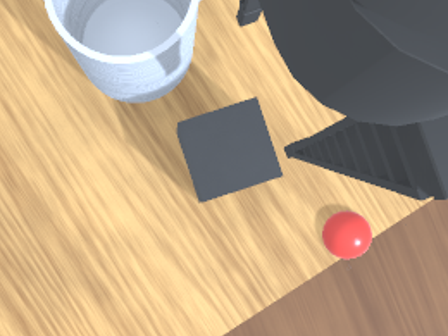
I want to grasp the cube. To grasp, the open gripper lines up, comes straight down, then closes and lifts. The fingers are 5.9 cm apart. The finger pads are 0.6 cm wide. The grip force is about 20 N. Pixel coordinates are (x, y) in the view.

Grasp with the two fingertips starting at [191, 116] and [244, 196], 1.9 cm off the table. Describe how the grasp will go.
It's held firmly, and lifts cleanly.
